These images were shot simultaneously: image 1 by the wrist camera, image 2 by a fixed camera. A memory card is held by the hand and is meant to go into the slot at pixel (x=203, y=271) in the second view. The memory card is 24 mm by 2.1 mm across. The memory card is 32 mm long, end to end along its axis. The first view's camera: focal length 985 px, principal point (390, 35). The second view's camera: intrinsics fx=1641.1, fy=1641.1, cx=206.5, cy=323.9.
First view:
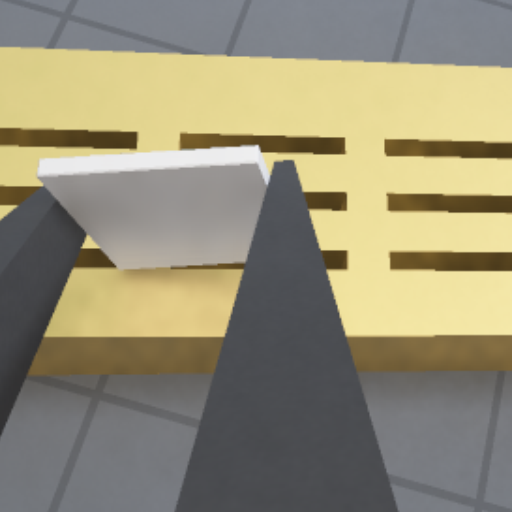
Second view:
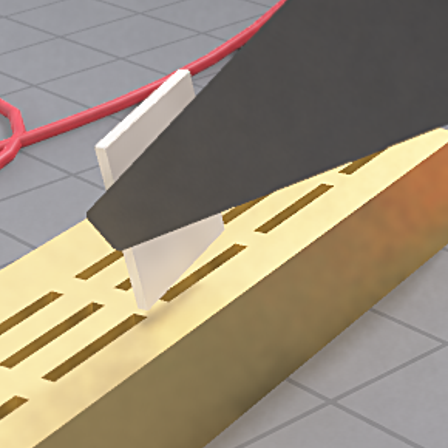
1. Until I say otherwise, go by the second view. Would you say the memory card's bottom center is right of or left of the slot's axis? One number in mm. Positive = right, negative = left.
-3.5
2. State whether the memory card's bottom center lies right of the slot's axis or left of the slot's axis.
left
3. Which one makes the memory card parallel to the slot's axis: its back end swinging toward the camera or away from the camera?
away
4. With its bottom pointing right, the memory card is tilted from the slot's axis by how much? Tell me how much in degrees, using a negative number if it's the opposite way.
8
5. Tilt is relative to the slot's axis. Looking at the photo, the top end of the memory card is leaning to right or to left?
left
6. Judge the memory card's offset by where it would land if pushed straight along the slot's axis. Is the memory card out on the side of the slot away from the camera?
No
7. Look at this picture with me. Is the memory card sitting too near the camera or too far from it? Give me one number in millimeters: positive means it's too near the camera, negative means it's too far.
+6.5 mm
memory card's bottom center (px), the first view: (208, 257)
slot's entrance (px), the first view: (260, 259)
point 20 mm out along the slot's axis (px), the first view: (269, 208)
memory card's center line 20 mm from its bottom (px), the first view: (173, 202)
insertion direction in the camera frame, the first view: [-0.16, 0.50, 0.85]
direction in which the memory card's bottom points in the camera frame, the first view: [0.05, 0.52, 0.85]
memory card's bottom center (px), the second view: (182, 269)
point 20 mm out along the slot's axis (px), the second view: (196, 165)
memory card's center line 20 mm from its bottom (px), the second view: (158, 170)
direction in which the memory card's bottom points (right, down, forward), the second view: [0.19, 0.78, 0.60]
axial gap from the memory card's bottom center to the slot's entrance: 3.9 mm
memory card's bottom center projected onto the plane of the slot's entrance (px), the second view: (184, 289)
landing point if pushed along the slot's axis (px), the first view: (208, 266)
